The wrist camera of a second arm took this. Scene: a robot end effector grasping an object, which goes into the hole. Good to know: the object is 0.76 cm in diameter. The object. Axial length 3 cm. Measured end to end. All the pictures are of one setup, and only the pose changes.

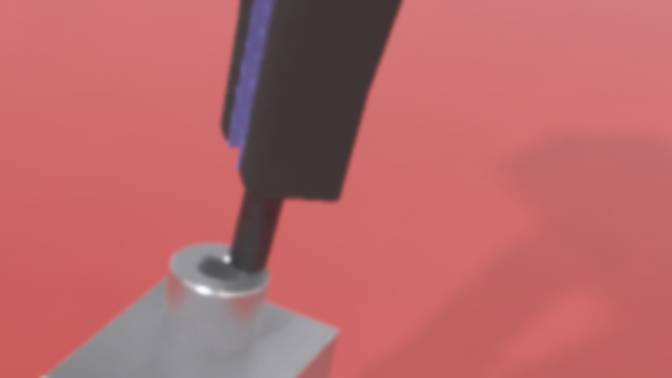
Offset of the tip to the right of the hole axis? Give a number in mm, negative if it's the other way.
4.8
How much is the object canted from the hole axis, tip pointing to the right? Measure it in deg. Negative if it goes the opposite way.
-3
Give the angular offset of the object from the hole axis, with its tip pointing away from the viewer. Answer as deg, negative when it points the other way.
8
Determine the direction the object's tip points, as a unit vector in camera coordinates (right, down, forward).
[-0.11, 0.77, 0.63]
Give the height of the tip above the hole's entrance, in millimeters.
1.7 mm

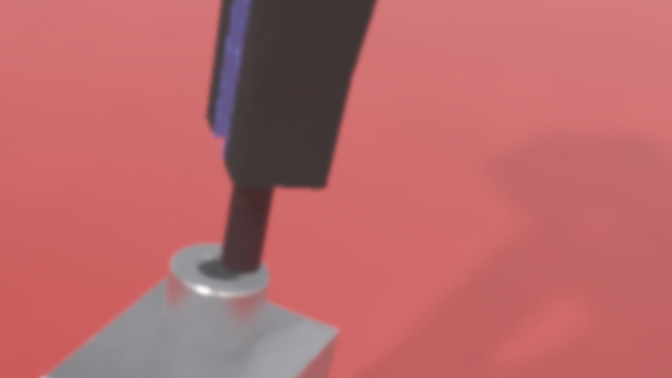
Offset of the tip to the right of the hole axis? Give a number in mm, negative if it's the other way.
3.4
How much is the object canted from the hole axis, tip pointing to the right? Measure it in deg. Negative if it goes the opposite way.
0
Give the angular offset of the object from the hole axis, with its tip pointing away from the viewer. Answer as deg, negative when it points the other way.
0
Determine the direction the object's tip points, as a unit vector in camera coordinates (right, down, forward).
[-0.08, 0.86, 0.51]
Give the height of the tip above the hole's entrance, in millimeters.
4.8 mm

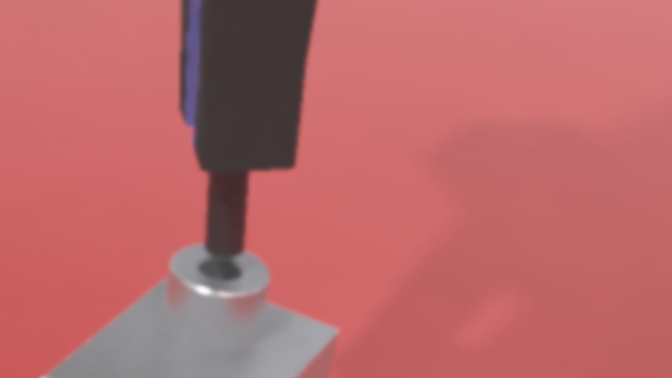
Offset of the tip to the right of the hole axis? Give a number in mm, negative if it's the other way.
0.1
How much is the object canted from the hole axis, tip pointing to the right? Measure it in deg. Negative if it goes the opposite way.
5
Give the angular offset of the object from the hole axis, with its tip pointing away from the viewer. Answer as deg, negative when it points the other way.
1
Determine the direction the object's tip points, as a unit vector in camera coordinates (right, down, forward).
[0.01, 0.86, 0.52]
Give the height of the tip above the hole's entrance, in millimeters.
4.4 mm

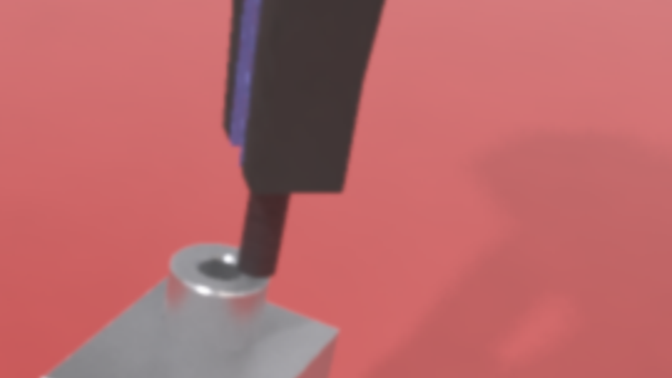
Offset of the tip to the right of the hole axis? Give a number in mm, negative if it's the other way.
6.6
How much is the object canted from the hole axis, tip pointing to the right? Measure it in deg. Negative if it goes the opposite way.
0
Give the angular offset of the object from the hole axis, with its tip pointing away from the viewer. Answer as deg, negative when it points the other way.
0
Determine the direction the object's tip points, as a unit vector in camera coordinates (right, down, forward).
[-0.08, 0.86, 0.51]
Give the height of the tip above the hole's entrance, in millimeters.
2.9 mm

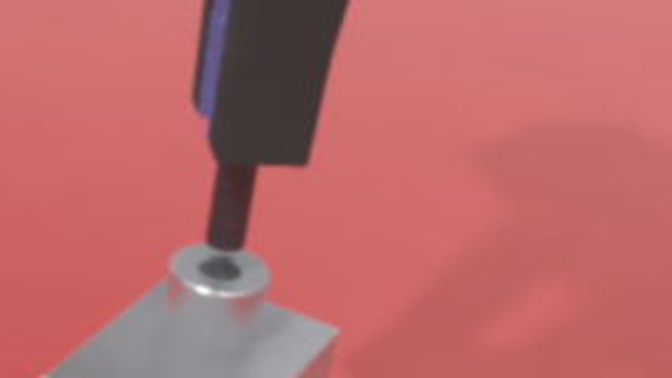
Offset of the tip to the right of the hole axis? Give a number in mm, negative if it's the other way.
0.0
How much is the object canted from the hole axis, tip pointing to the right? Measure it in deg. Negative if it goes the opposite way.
0
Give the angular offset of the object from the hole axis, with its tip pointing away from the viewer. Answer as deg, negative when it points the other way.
0
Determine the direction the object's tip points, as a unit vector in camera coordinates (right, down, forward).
[-0.08, 0.86, 0.51]
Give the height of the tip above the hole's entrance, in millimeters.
5.6 mm

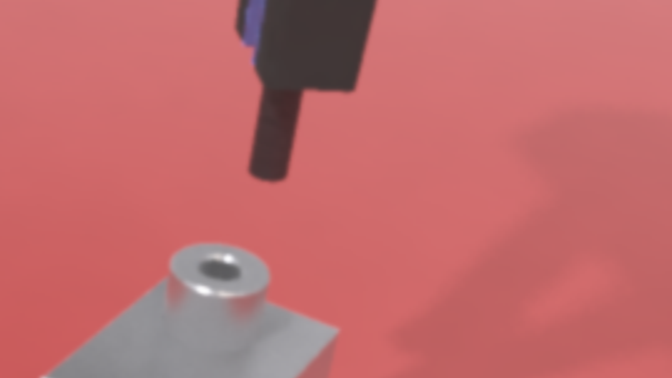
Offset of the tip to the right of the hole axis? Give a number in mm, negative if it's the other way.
5.6
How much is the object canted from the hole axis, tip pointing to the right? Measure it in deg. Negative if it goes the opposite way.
0
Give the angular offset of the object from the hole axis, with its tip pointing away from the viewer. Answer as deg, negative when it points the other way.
1
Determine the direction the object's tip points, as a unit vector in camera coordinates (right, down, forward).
[-0.09, 0.85, 0.52]
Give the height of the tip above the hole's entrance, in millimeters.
17.3 mm

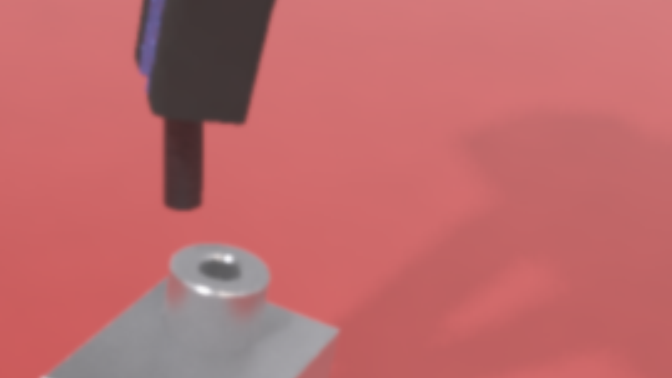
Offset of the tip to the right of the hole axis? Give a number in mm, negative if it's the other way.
-8.9
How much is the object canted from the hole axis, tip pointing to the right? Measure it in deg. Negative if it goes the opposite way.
7
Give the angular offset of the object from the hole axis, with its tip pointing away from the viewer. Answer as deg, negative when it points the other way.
3
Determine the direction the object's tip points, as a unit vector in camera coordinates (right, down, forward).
[0.04, 0.84, 0.54]
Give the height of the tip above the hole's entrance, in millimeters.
11.3 mm

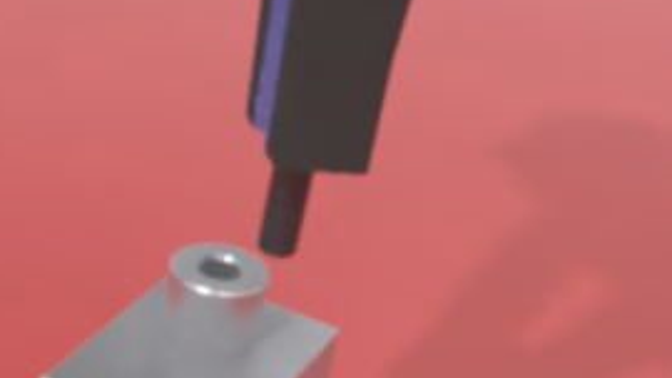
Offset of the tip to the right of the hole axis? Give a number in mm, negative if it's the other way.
9.7
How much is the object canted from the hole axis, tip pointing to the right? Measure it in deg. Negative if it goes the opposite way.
-1
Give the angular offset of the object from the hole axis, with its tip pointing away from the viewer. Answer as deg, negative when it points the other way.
6
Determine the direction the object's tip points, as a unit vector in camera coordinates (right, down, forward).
[-0.08, 0.79, 0.60]
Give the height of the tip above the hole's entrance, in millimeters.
5.2 mm
